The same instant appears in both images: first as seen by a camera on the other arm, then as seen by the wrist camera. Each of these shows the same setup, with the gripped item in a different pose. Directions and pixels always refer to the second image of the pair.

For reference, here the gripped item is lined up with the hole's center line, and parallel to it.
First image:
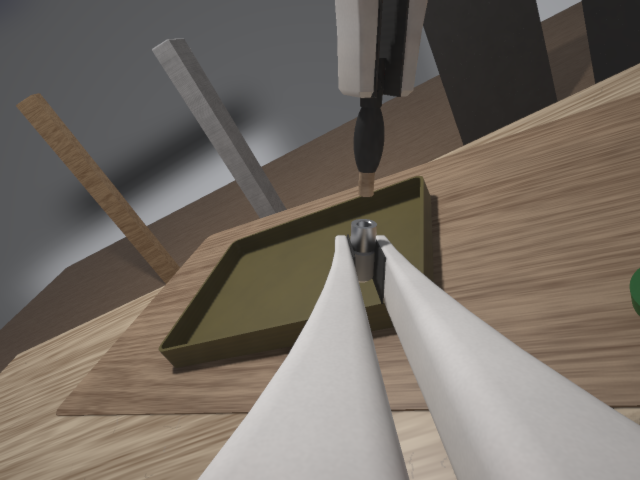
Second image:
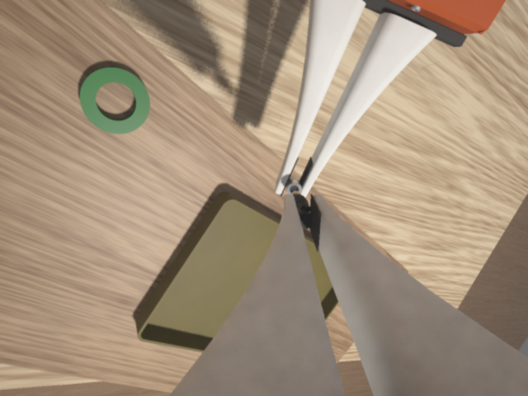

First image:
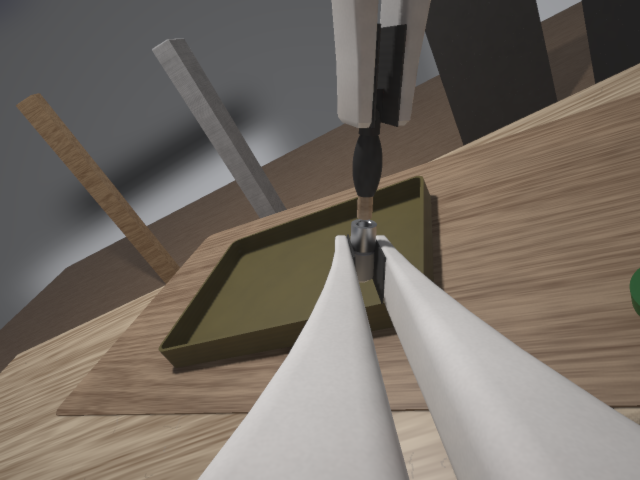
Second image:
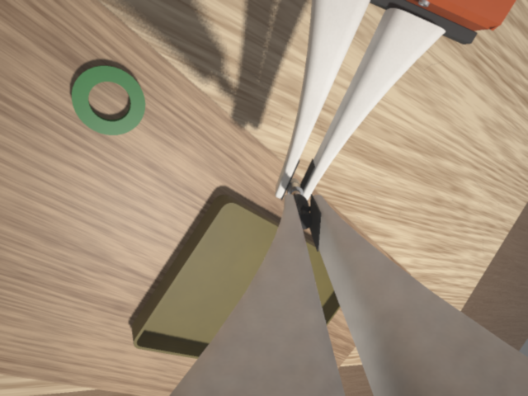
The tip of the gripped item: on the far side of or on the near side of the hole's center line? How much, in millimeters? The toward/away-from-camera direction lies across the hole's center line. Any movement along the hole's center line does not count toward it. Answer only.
0.0 mm
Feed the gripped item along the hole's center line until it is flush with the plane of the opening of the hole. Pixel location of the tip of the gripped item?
(295, 193)
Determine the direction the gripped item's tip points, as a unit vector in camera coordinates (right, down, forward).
[0.02, -0.29, 0.96]
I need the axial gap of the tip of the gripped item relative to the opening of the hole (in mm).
2.6 mm
